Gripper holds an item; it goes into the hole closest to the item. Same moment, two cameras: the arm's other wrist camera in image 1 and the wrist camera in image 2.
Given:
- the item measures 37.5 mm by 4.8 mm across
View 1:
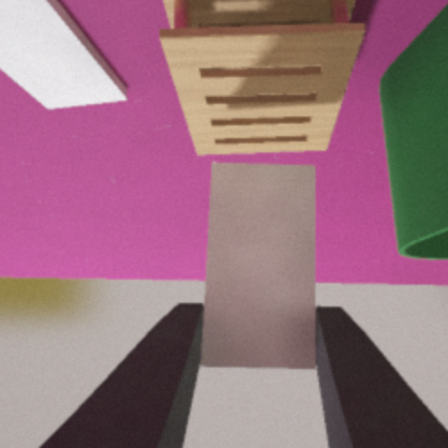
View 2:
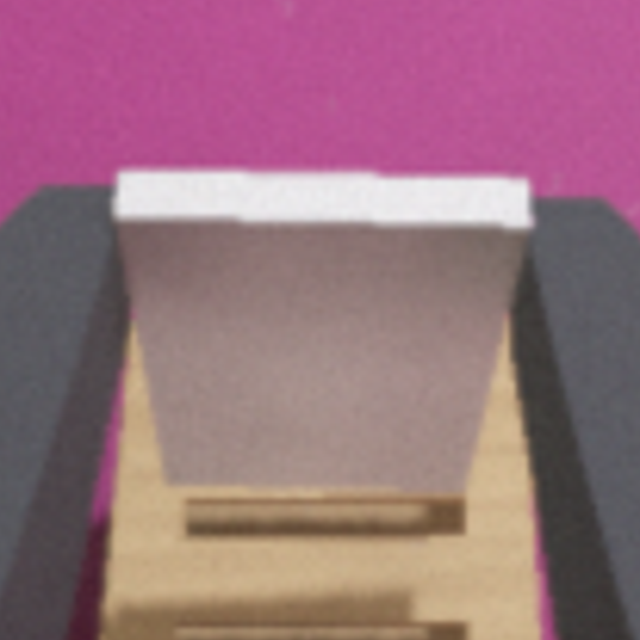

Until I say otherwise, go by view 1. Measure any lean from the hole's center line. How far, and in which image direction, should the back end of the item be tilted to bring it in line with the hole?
4° to the right

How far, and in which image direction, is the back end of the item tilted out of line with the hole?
4° to the left
